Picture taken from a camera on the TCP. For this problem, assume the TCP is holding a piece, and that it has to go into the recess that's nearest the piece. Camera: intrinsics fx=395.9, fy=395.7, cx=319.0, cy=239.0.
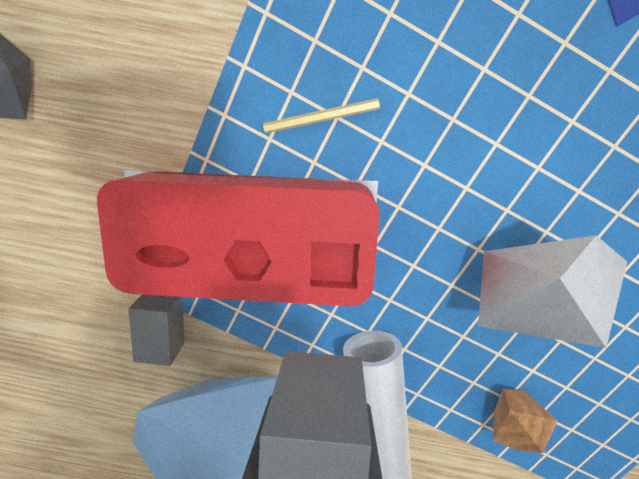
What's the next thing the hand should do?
Swing the piece's tail end 6° farther from the camera, pivoting on its tip. Move the piece 2 mm right and 9 mm closer to the camera. Then push it straight in.
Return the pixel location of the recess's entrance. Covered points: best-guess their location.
[334, 265]
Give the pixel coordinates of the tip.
[320, 388]
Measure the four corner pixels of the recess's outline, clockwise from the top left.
[311, 241], [360, 243], [357, 289], [310, 286]
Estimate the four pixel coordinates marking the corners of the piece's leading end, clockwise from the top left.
[285, 350], [361, 356], [355, 425], [281, 418]
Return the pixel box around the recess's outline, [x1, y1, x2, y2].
[310, 241, 360, 289]
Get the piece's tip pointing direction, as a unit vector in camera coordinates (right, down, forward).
[0.05, -0.18, 0.98]
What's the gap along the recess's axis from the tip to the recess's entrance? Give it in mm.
80 mm
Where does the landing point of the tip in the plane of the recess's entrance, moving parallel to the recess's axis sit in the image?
[329, 282]
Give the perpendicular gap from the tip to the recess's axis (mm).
9 mm
